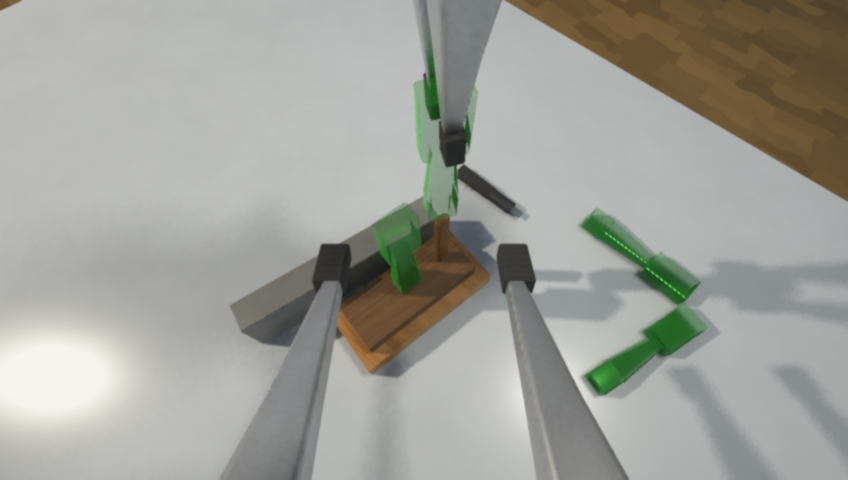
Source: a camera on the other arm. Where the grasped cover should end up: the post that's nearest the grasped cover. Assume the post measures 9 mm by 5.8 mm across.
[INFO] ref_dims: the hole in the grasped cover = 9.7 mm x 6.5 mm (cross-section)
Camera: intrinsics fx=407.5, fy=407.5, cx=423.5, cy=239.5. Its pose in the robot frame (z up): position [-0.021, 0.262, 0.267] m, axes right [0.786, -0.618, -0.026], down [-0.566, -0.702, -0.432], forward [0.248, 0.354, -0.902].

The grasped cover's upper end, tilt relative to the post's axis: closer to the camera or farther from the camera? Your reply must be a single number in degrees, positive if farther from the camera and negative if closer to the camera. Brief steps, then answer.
If it were straight, the grasped cover would be seen about 30° from end-on
It's seen about 29° from end-on
Its upper end leans 30 - 29 = 1° closer to the camera, so its bottom points farther from the camera
Answer: -1
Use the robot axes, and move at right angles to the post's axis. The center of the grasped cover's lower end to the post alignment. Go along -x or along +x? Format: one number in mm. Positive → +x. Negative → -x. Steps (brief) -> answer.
Move right ≈ 1.2 mm, along [0.76, -0.65, 0.00]
Move farther from the camera ≈ 0.9 mm, along [0.65, 0.76, 0.00]
x: 1.2 × 0.76 + 0.9 × 0.65 = 1.5 mm
Answer: 1.5
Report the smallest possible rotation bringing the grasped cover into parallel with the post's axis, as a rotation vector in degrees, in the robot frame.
[-1, 0, 0]
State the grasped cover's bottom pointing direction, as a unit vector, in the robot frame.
[0.00, 0.02, -1.00]
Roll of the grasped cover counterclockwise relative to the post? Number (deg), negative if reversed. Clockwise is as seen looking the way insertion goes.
-24
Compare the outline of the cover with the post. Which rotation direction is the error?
Clockwise
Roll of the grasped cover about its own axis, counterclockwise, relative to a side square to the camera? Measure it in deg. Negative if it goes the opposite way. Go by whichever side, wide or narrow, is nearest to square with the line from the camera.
17
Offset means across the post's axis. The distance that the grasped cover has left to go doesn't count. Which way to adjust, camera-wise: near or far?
Far.
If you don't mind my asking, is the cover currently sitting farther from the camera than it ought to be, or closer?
closer
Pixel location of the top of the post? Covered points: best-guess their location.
(442, 218)
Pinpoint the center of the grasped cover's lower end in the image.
(440, 209)
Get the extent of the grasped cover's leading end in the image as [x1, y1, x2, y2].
[423, 196, 457, 222]
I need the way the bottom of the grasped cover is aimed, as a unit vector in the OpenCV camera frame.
[0.01, 0.42, 0.91]
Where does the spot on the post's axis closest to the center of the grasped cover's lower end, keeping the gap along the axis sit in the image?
(442, 207)
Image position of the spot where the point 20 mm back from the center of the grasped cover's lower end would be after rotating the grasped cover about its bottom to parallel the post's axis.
(440, 187)
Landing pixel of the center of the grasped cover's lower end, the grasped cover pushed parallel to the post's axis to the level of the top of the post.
(439, 220)
